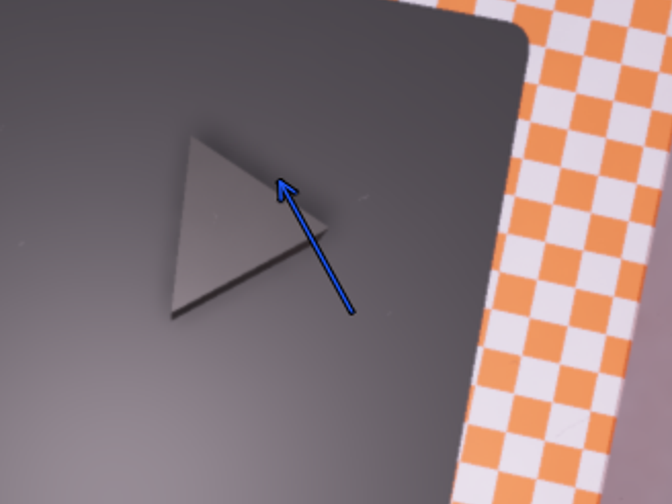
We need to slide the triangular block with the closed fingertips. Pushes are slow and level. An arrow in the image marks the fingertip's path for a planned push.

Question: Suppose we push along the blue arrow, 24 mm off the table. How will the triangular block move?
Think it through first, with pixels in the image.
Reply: The push goes from (351, 312) to (280, 181).
In the image, it goes mostly up.
The center of mass is at (228, 232).
The push's line passes right of the center of mass.
Pushing up, right of the center of mass, turns it counterclockwise.
Answer: It slides, and turns counterclockwise by about 60° (seen from above).
